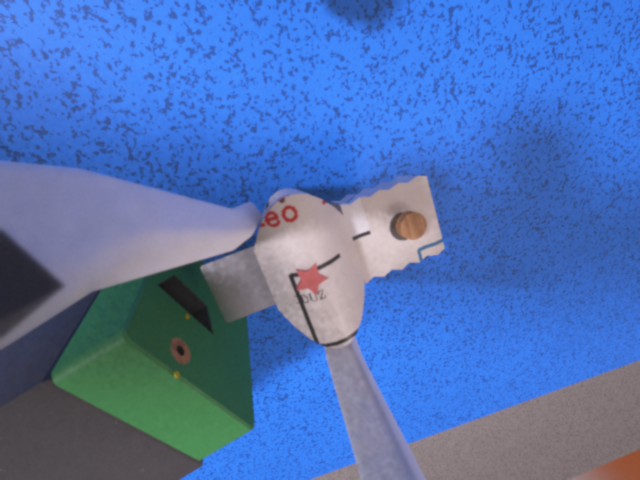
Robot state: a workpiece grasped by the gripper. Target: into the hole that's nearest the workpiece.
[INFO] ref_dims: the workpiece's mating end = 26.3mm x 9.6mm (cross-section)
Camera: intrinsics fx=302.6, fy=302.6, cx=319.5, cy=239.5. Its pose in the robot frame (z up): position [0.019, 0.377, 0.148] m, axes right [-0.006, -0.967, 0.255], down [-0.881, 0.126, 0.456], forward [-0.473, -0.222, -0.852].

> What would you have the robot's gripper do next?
Swing the workpiece's back end 10° toward the top of the picture and 6° toward the viewer, pivoting on its tip. Roll it 17° anticlockwise, as seen from its back end. Move the workpiece 2 mm toward the top of the picture and 2 mm toward the viewer. Then guide it straight in.
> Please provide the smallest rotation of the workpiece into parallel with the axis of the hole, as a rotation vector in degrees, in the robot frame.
[0, 0, 12]
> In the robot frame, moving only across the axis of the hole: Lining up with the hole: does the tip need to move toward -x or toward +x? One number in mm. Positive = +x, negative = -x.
3
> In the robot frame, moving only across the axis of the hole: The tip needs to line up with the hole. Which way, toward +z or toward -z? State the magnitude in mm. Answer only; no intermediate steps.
+z, 1 mm
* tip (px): [215, 291]
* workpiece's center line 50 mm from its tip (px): [326, 248]
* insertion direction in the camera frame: [-0.86, 0.51, 0.02]
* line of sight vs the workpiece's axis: 74°
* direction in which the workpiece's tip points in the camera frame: [-0.93, 0.35, -0.09]
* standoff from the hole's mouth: 10 mm
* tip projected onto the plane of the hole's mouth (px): [194, 304]
